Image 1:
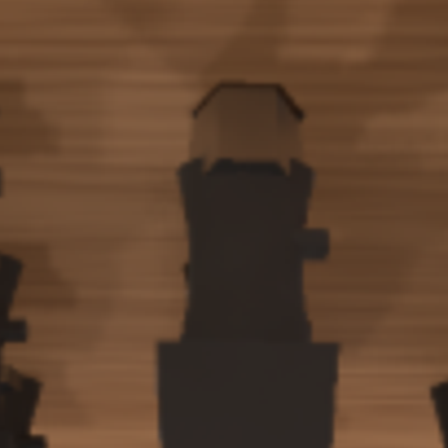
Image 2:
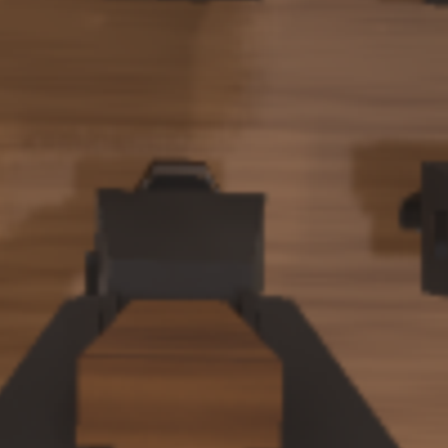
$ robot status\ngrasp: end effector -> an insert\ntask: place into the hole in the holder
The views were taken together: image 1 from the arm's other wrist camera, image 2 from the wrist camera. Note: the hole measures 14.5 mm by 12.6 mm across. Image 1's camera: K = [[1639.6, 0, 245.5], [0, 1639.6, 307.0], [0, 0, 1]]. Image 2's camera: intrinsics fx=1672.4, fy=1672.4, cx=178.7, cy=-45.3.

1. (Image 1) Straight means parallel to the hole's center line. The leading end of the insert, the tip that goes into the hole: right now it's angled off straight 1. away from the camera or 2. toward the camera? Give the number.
1
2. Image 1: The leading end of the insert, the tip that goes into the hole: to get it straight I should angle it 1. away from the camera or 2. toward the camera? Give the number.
2
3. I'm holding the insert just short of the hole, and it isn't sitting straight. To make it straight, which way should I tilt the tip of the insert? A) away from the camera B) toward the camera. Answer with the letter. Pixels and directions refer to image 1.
B
